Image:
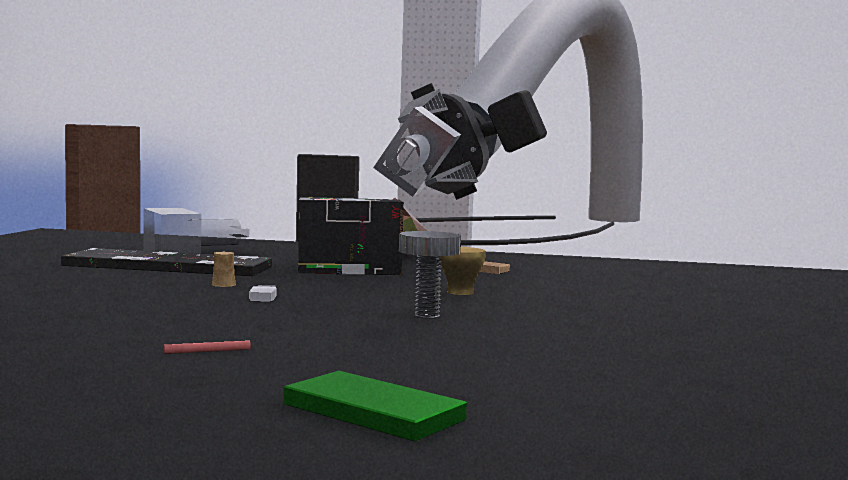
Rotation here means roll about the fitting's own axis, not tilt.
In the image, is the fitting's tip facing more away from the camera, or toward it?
Toward

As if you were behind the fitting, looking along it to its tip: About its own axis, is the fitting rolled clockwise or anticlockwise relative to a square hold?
Clockwise

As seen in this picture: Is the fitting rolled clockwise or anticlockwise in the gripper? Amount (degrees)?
Anticlockwise, 31.2 deg
